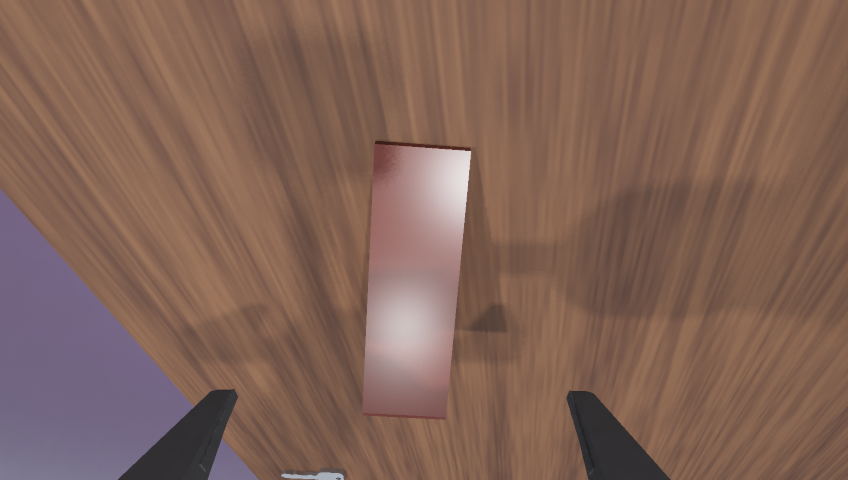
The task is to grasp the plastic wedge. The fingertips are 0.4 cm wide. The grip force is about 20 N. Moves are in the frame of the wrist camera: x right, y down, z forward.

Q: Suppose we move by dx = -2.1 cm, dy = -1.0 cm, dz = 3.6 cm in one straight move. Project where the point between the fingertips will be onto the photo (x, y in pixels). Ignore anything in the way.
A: (353, 333)

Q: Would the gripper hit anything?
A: No

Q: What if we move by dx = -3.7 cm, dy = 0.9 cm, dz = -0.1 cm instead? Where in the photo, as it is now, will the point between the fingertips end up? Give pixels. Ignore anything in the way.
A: (282, 425)

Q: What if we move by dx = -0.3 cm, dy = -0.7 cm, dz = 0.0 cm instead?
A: (391, 371)

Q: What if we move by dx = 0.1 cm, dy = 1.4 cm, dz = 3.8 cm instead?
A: (408, 392)

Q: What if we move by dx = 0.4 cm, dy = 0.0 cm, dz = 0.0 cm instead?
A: (414, 393)

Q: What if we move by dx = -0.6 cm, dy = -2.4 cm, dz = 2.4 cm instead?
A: (388, 304)

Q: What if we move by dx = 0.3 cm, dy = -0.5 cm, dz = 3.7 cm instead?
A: (413, 345)

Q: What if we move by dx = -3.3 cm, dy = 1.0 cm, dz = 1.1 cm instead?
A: (307, 410)
